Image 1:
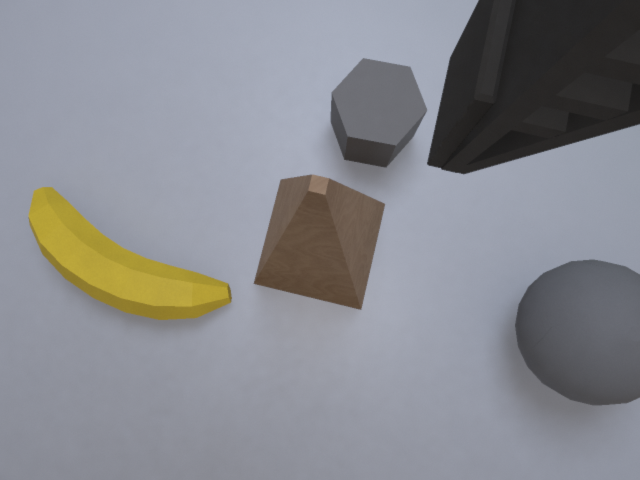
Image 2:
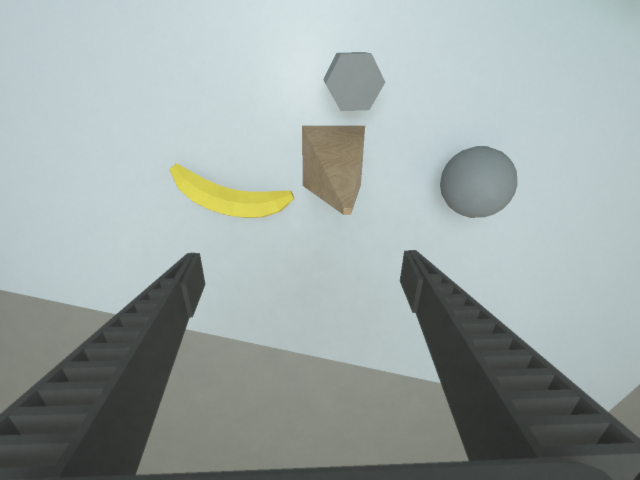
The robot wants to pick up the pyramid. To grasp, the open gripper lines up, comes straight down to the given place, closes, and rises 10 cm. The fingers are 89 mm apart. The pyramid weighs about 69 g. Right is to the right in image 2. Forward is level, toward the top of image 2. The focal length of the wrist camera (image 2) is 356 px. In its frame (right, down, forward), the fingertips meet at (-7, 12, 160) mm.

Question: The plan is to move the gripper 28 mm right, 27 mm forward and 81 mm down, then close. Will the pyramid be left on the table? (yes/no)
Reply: yes

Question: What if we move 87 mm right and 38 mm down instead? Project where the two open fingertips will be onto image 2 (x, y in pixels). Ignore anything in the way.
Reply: (381, 225) and (539, 223)

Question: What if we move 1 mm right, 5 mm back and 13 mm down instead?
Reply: (213, 262) and (395, 259)
